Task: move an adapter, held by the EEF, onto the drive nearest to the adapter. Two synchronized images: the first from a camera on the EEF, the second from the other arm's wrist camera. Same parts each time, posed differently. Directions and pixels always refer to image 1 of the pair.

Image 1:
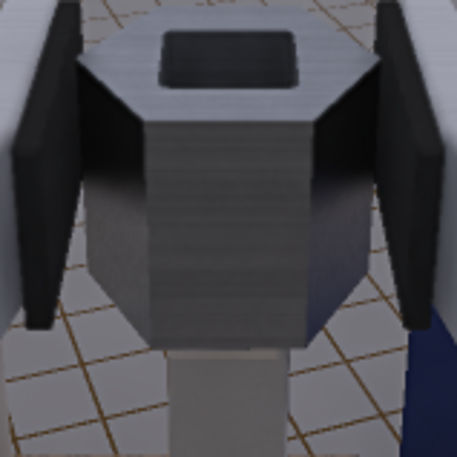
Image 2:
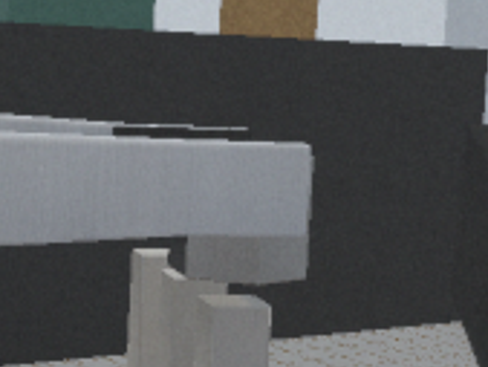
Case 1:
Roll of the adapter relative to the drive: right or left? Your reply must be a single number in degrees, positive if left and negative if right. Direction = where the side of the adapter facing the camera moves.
0
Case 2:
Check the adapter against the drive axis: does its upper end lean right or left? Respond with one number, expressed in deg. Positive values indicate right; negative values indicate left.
0
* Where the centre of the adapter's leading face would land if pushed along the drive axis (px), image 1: [228, 320]

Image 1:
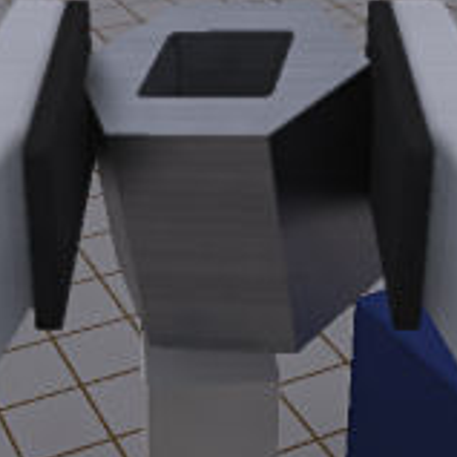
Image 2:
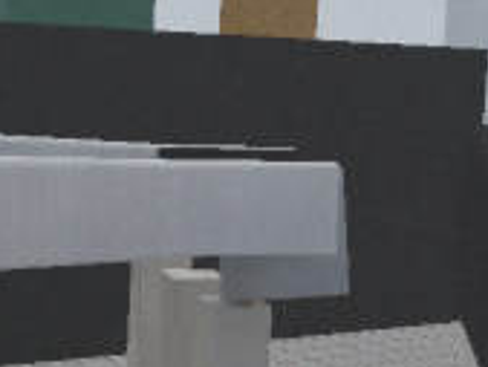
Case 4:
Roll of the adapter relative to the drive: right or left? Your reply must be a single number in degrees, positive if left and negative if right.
20
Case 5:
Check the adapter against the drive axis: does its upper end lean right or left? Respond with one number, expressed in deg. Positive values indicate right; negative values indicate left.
-8
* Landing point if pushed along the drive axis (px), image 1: [249, 287]

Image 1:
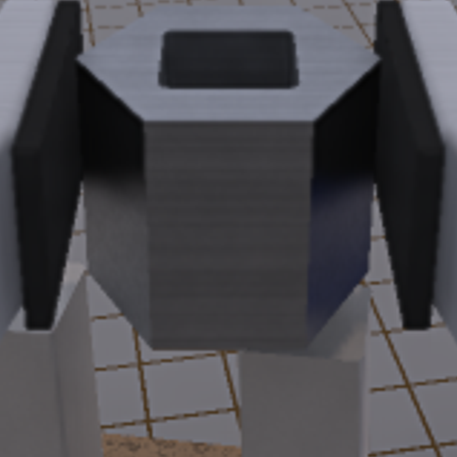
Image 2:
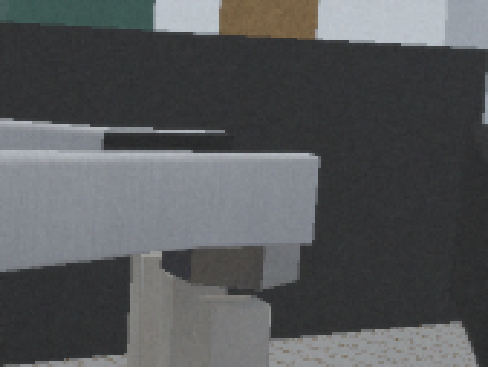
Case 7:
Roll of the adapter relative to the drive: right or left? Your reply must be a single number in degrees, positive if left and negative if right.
-10
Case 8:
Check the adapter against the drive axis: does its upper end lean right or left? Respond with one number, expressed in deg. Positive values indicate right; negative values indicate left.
2
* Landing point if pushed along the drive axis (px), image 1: [229, 304]

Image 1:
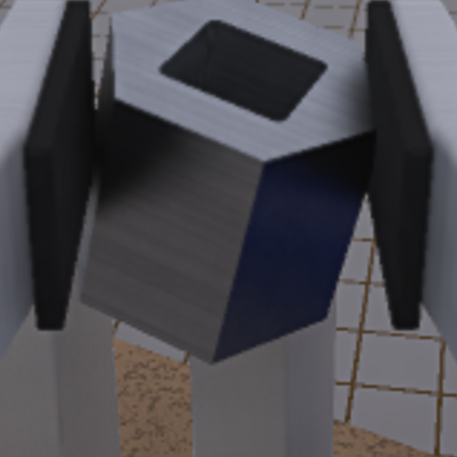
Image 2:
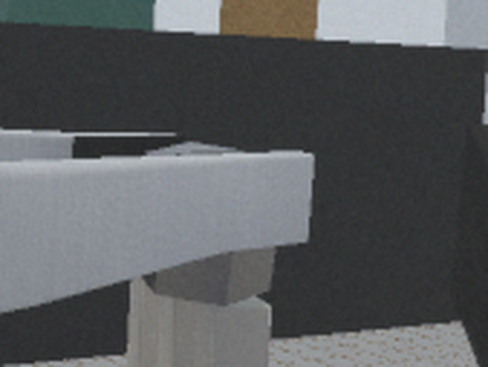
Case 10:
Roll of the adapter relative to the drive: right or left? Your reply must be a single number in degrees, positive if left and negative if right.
-6
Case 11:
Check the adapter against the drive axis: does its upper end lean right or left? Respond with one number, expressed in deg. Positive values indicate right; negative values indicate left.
12
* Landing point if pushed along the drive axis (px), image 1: [200, 294]

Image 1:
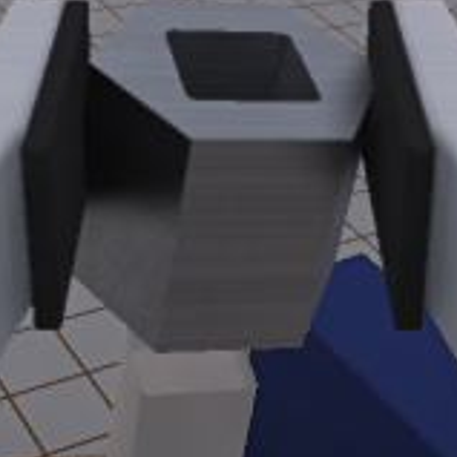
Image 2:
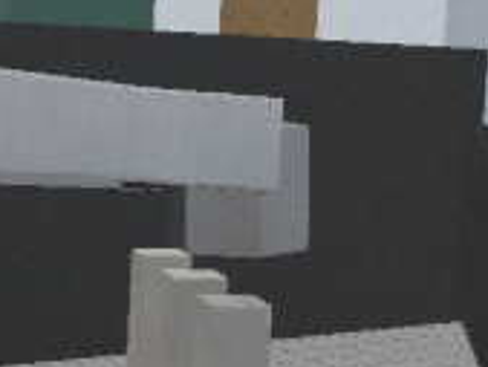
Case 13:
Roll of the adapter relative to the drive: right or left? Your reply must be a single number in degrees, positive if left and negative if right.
0
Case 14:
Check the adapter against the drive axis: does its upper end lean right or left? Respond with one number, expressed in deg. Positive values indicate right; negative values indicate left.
1
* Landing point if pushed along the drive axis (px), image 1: [189, 351]
